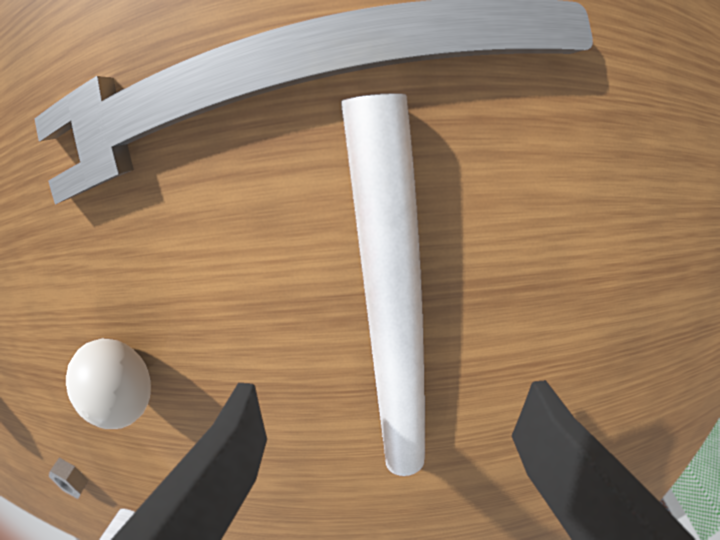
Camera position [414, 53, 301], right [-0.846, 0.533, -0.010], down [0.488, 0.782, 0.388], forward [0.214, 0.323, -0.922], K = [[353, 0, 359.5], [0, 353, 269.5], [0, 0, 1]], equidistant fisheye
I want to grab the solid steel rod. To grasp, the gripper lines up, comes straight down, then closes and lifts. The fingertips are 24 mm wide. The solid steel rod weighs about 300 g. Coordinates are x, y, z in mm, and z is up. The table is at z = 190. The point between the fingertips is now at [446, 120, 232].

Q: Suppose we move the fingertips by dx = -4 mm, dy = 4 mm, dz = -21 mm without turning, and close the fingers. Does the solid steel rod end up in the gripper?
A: No

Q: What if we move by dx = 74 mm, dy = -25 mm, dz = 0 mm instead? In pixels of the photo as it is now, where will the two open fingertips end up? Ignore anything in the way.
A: [91, 419] and [272, 454]

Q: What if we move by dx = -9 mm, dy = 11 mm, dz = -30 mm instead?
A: [320, 365] and [523, 361]

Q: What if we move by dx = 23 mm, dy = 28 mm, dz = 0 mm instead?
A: [268, 480] and [482, 479]

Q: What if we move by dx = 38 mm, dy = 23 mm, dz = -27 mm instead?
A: [246, 429] and [427, 435]
